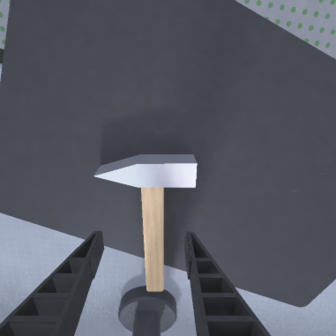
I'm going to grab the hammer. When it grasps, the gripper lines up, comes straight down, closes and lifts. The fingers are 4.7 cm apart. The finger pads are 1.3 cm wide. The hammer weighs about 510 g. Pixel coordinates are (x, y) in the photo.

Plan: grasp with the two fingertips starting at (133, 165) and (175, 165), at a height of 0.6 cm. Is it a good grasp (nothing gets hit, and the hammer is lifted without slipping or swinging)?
No.
